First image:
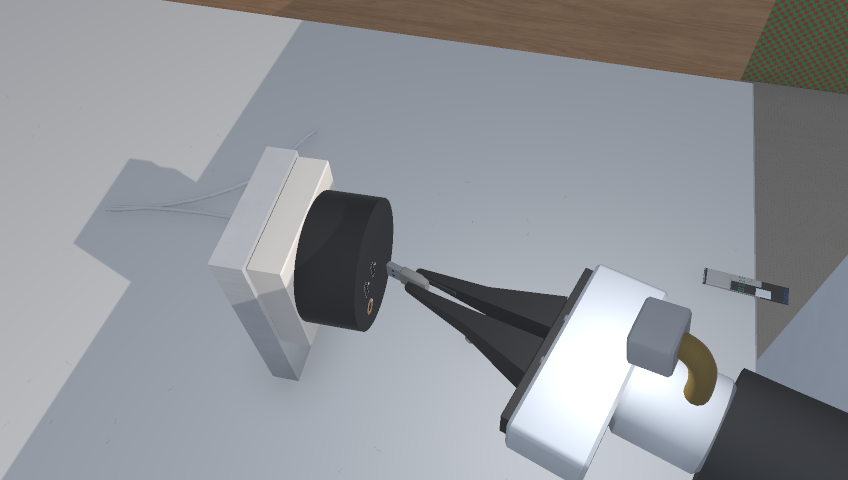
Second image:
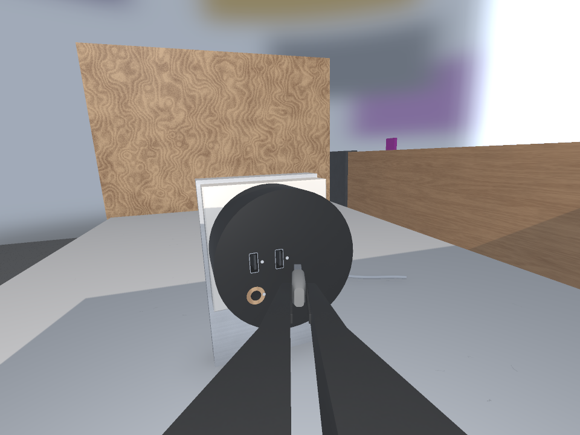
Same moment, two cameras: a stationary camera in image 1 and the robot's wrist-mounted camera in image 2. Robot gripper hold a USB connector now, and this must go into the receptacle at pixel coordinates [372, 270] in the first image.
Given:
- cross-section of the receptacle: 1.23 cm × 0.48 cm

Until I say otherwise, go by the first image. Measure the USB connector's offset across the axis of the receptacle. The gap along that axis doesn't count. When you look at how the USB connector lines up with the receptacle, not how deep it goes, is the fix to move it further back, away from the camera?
No

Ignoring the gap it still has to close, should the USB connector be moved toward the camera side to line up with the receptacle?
Yes

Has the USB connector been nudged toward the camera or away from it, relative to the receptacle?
Away from it

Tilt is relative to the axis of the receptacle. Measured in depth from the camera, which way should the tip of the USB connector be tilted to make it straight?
Toward the camera

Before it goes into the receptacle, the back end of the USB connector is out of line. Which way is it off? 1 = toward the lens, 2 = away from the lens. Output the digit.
1

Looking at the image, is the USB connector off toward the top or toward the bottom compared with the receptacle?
It's off toward the top of the image.

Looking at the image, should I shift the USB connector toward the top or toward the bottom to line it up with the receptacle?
Shift it toward the bottom of the image.

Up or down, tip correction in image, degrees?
Down 16°

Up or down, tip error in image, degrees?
Up 16°

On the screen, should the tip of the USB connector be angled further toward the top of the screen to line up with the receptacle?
No
